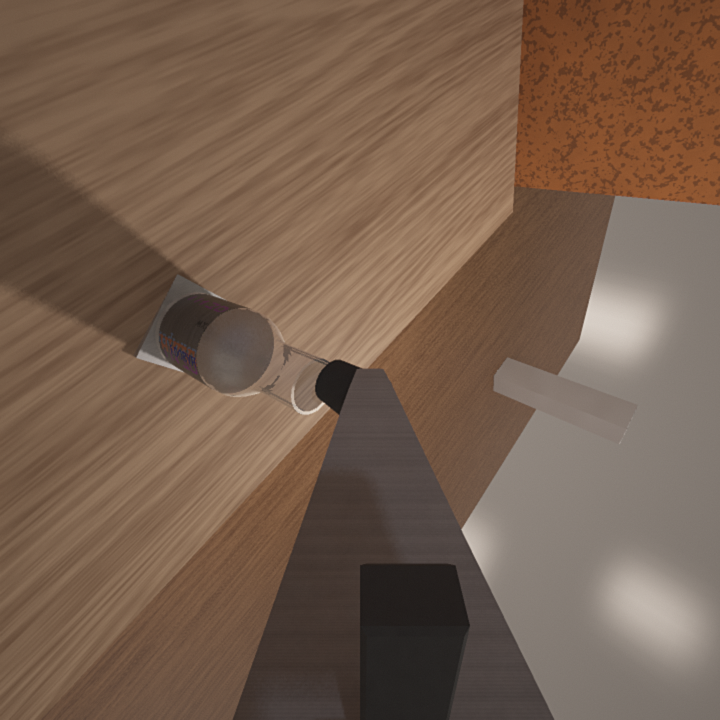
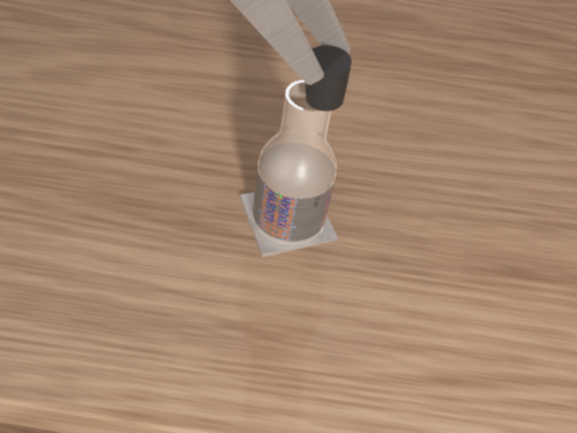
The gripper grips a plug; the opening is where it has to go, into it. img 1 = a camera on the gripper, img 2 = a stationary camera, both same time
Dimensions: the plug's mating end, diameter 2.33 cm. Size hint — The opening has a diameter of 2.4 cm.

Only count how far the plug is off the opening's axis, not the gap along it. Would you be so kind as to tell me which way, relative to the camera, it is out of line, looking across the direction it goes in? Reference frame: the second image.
Toward the camera
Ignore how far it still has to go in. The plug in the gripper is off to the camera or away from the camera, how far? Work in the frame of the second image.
To the camera, 3.4 mm.
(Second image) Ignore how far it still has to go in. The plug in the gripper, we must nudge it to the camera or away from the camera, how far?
Away from the camera, 3.4 mm.
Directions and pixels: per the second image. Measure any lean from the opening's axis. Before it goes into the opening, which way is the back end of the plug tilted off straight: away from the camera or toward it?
The back end is tilted 3° toward the camera.
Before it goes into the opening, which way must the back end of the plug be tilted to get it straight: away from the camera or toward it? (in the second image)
The back end must be tilted 3° away from the camera.
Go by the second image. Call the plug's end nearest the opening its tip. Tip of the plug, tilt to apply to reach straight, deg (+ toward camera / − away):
3°
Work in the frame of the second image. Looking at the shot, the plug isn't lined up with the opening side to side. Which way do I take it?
Left
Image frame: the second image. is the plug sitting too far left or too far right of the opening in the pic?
too far right
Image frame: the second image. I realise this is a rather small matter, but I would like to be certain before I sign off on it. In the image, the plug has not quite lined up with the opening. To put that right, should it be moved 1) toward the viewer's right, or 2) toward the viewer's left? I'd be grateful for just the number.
2
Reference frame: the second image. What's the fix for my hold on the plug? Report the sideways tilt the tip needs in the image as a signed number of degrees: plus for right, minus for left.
-5°
